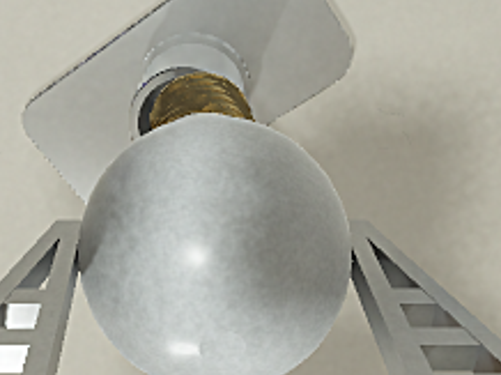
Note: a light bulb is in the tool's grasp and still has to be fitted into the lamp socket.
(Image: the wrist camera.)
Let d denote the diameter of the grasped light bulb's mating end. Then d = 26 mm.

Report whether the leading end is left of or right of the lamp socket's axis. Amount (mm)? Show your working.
Leading end at [200, 118], lamp socket at [187, 125]
Gap along the axis ≈ 7.5 mm
Pushed straight in, it lands at [201, 108]
Its miss has a component of 12.3 px right
Scale that way ≈ 3.75 px/mm
Offset = 12.3 / 3.75 = 3.3 mm
So: Right, 3.3 mm
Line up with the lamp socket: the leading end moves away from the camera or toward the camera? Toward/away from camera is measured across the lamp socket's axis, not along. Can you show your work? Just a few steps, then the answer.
Leading end at [200, 118], lamp socket at [187, 125]
Gap along the axis ≈ 7.5 mm
Pushed straight in, it lands at [201, 108]
Its miss has a component of 18.5 px toward the camera
Scale that way ≈ 3.54 px/mm
Offset = 18.5 / 3.54 = 5.2 mm
So: Away
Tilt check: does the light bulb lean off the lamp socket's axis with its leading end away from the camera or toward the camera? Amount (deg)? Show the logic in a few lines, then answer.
Leading end at [200, 118]
50 mm back along its center line: [211, 232]
If it were straight, that would be at [190, 213]
The difference has a component of 16.8 px away from the camera
At about 4.9 px/mm, that's 16.8 / 4.9 = 3.4 mm
Its back end leans asin(3.4 / 50) = 4° that way, so its leading end points toward the camera
So: Toward, 4°
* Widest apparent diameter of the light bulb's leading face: 93 px
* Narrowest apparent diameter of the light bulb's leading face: 84 px
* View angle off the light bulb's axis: 24°
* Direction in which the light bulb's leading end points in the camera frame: [0.00, -0.46, 0.89]
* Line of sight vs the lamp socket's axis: 21°
